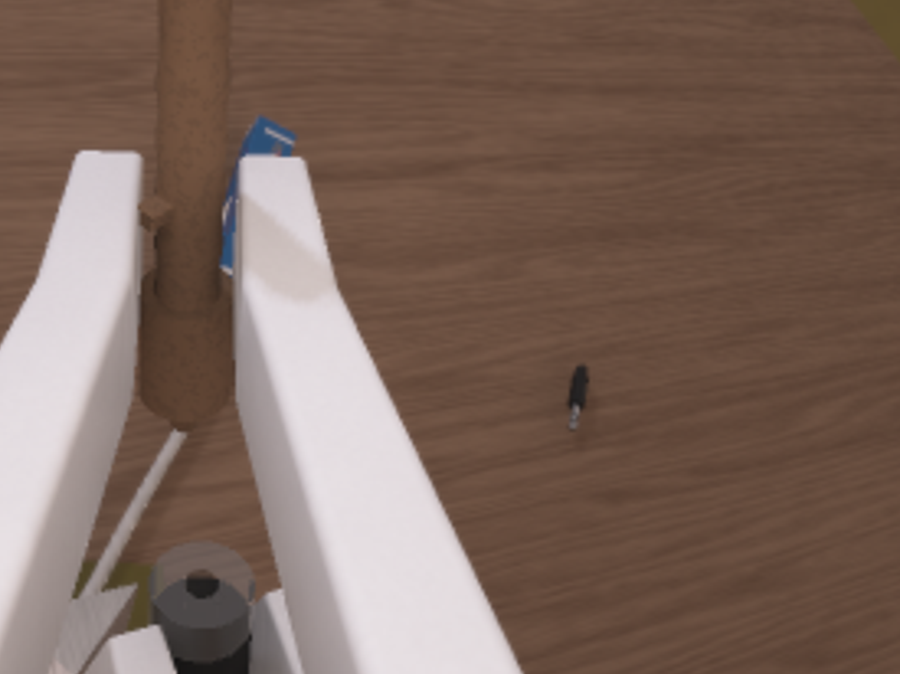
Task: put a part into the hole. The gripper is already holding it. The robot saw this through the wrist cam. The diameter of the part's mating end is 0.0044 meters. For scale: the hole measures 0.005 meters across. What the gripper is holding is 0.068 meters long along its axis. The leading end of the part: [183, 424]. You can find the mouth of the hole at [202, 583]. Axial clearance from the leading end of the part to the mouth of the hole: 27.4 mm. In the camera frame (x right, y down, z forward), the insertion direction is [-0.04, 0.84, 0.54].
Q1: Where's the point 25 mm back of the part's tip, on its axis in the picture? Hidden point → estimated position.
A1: [187, 280]

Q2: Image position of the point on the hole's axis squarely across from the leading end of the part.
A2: [207, 448]

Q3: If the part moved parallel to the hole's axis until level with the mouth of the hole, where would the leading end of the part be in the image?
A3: [180, 558]

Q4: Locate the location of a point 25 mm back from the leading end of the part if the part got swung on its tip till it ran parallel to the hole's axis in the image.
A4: [187, 280]

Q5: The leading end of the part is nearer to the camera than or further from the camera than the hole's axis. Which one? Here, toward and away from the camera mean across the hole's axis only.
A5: further

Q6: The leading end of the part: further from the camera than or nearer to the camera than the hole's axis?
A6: further
